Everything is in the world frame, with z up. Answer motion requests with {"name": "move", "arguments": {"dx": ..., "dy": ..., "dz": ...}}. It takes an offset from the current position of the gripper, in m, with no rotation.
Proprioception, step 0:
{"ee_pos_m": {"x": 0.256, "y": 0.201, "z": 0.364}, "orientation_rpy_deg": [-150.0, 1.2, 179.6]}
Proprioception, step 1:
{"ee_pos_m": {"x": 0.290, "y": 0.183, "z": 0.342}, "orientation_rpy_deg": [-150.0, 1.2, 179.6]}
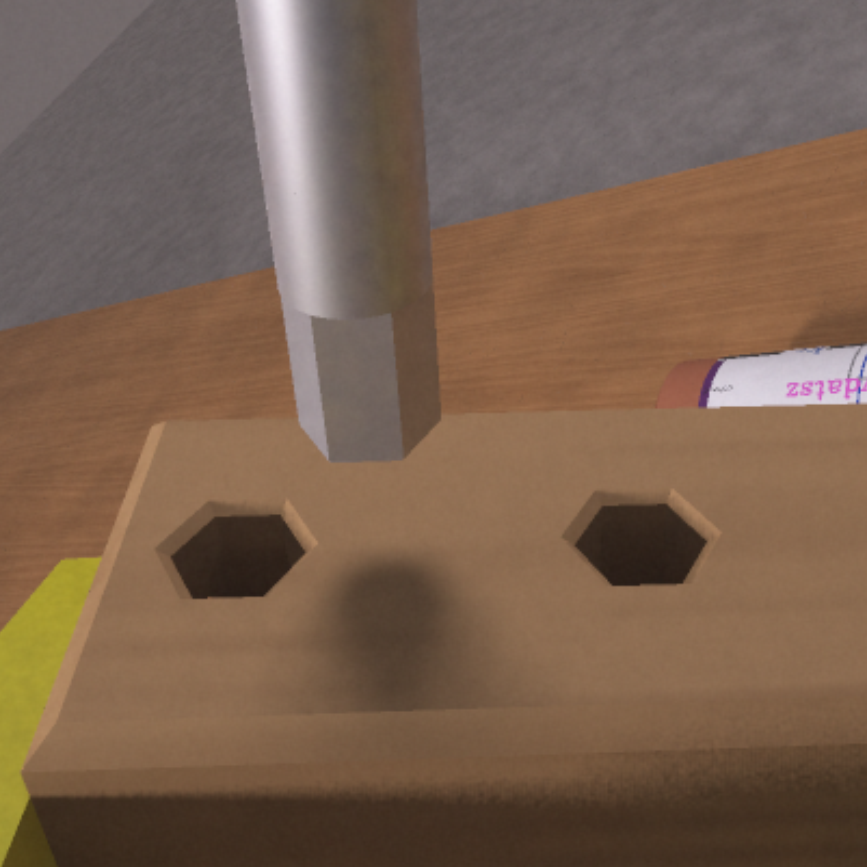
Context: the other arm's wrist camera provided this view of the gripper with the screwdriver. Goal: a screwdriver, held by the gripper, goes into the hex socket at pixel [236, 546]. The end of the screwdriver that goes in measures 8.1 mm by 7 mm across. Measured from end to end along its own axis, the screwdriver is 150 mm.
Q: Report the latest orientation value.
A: [-150.0, 1.2, 179.6]
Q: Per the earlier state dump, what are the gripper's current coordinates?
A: {"x": 0.290, "y": 0.183, "z": 0.342}
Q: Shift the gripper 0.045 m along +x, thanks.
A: {"name": "move", "arguments": {"dx": 0.045, "dy": 0.000, "dz": 0.000}}
